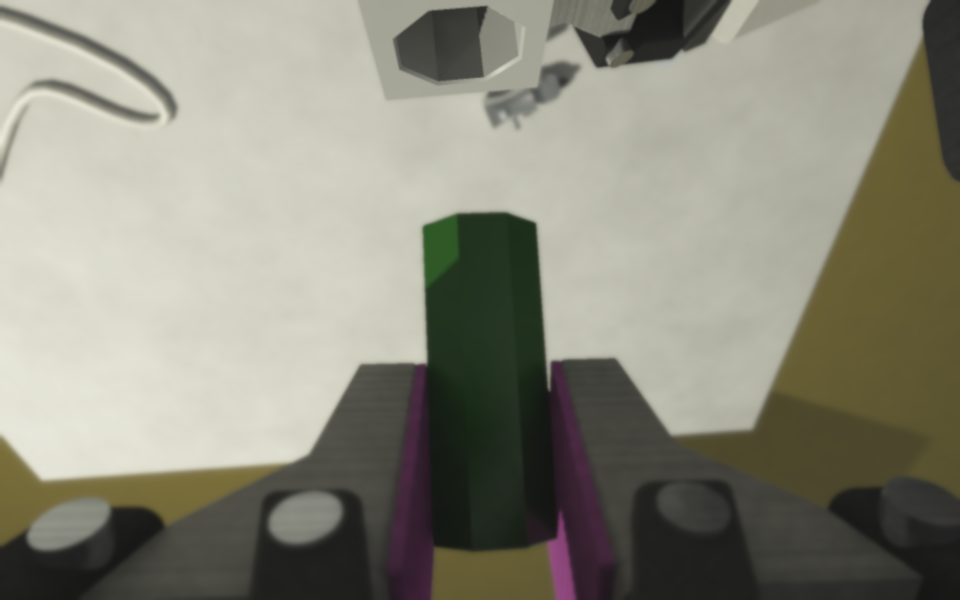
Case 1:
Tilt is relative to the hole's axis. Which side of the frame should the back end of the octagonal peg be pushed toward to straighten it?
Right
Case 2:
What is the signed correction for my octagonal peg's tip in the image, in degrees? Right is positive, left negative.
-2.7°
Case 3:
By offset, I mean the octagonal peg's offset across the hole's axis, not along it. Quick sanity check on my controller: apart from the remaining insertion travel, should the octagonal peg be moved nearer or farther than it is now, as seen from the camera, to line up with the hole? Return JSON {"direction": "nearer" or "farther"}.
{"direction": "nearer"}
